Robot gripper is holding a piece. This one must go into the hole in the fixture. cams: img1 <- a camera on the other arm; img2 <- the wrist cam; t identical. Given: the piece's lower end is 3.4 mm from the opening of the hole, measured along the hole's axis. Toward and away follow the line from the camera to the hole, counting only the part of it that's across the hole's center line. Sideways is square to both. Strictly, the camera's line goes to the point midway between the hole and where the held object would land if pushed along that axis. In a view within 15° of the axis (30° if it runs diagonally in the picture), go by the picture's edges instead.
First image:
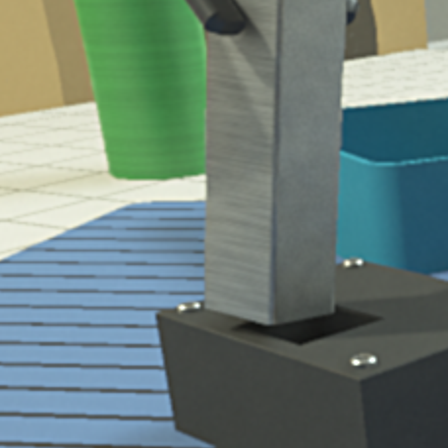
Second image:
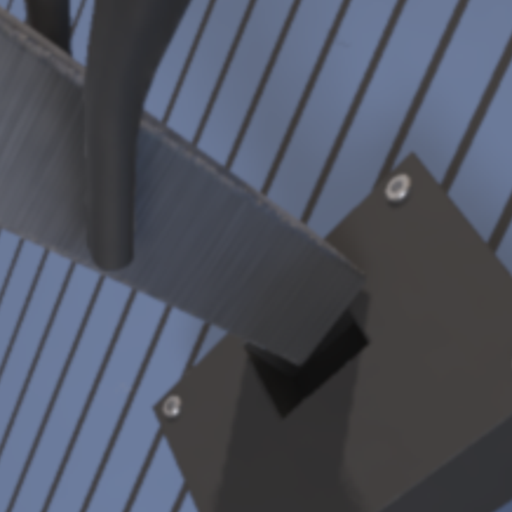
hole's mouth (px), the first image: [311, 322]
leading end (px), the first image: [270, 309]
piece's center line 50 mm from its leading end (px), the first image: [275, 71]
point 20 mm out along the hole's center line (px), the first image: [300, 232]
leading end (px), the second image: [302, 295]
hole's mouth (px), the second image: [300, 343]
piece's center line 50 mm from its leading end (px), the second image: [140, 200]
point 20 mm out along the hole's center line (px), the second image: [243, 302]
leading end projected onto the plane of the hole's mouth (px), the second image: [311, 302]
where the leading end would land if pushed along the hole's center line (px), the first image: [272, 324]
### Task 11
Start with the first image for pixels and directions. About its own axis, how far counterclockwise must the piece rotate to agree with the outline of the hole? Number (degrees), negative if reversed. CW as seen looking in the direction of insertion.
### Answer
-11
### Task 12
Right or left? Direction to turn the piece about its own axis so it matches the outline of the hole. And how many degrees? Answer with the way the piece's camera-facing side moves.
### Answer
left, 11 deg
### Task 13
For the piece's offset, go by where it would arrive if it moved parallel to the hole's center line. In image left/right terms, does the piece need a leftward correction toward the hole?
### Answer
No
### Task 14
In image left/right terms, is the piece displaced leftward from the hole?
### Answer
Yes
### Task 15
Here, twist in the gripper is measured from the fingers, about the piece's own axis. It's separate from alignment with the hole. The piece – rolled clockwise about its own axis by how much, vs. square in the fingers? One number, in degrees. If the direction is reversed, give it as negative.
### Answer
-11
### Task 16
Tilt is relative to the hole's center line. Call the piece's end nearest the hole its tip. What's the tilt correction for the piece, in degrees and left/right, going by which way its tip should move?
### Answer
9° right
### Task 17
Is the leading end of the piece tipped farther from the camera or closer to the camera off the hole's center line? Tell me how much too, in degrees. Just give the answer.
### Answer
closer, 3 deg
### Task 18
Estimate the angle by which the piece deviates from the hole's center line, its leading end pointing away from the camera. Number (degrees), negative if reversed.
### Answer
-3
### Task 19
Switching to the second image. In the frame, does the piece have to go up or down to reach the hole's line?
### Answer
It has to go down in the frame.
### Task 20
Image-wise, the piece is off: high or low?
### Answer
High
